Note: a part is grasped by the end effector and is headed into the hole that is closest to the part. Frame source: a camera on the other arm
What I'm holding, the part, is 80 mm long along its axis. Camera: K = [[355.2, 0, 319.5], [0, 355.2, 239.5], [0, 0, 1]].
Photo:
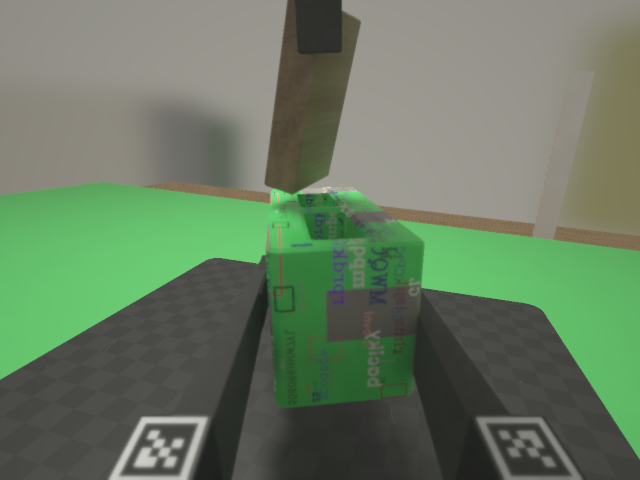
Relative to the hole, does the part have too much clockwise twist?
Yes.
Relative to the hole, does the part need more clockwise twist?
No.
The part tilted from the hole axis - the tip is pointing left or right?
left
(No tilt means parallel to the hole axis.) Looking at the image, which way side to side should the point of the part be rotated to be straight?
Right
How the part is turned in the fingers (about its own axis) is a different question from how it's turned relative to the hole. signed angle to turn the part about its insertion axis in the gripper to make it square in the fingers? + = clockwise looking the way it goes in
-22°
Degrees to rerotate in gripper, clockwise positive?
-22°
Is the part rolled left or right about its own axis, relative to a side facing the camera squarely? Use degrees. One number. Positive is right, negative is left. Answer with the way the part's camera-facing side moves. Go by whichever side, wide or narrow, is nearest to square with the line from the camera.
-24
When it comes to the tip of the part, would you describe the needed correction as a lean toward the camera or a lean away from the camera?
Toward
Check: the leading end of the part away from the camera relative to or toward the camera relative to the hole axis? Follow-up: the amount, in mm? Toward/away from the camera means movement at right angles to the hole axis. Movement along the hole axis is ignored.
Can't tell exactly from this view: somewhere between 8.0 mm toward and 5.0 mm away. A closer look or another angle would help.
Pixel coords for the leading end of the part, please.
x=298, y=180
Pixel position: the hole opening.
x=316, y=197
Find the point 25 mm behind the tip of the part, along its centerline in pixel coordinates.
x=306, y=134
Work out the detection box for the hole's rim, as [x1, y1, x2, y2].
[296, 189, 341, 206]
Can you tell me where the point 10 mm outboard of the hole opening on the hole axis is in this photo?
x=316, y=179
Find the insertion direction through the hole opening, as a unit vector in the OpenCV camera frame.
[0.01, 0.96, 0.30]
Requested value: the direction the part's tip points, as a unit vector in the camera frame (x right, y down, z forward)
[-0.19, 0.87, 0.46]
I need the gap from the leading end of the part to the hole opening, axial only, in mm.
10.2
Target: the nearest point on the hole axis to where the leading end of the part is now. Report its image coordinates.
x=316, y=179
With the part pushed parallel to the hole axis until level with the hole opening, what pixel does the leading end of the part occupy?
x=299, y=199
